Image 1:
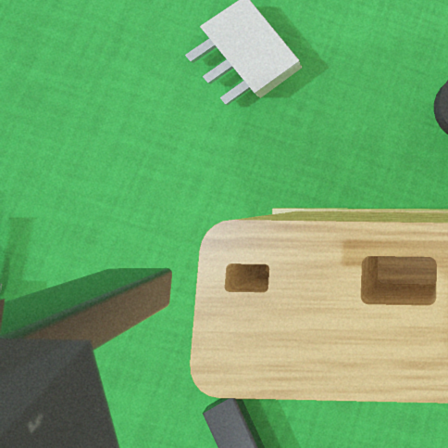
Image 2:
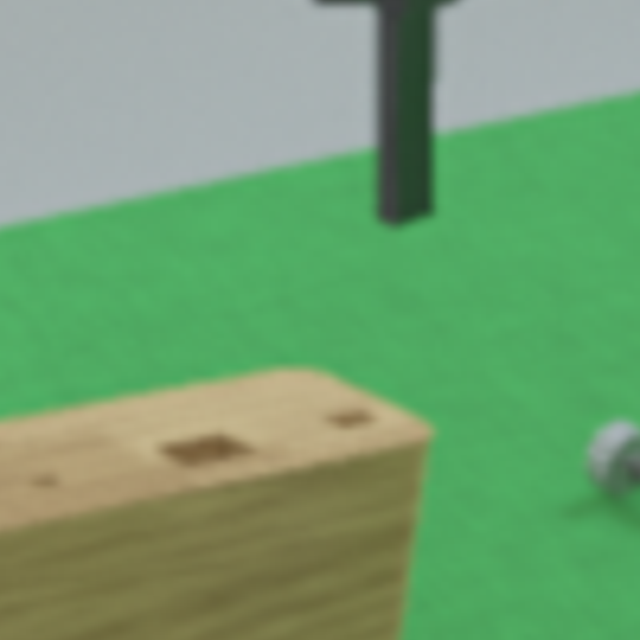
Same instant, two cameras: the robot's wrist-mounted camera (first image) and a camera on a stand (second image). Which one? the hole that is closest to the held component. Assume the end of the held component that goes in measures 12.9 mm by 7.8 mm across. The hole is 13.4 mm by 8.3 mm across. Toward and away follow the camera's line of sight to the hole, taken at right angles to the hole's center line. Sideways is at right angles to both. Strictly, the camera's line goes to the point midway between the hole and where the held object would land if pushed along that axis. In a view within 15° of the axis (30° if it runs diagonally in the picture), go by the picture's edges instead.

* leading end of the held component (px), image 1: (136, 288)
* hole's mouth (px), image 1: (247, 277)
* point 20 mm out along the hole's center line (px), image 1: (215, 291)
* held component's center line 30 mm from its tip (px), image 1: (36, 332)
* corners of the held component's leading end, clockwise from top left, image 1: (103, 268), (172, 267), (169, 308), (99, 309)
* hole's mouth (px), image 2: (352, 419)
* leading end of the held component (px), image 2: (404, 217)
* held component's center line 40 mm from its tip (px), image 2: (406, 49)
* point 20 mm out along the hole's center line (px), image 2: (363, 340)
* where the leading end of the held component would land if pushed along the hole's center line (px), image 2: (375, 428)
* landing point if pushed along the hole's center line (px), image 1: (245, 254)

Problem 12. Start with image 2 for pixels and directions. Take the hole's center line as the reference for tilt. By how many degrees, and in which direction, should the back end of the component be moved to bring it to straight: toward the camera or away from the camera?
7°, away from the camera

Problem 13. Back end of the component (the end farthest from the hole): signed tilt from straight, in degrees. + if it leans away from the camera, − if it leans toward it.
-7°

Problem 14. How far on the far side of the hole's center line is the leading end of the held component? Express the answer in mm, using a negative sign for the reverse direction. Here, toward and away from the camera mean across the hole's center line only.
-4.2

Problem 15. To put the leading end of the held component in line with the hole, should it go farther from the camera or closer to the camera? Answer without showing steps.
farther

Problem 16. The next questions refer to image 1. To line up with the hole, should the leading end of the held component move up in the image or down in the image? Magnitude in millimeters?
down, 6.8 mm

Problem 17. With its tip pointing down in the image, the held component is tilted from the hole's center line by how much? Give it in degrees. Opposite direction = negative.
-4
